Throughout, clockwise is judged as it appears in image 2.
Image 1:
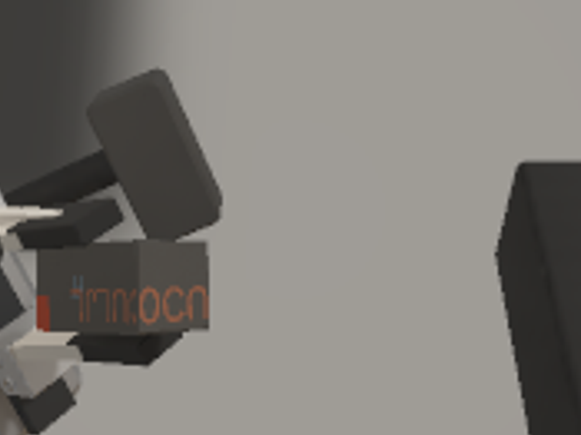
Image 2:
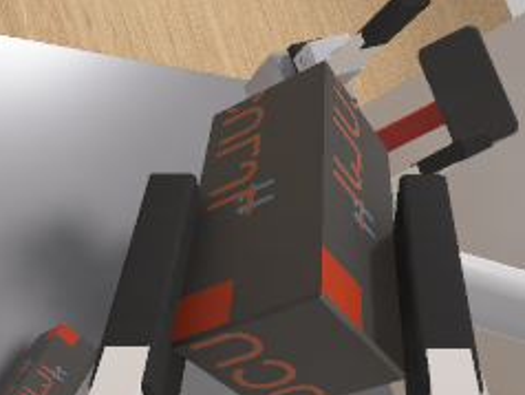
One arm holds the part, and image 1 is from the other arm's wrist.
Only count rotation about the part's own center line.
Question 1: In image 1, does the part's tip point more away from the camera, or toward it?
Toward
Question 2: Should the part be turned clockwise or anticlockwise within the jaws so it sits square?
Clockwise
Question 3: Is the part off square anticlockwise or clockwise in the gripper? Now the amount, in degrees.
31° anticlockwise
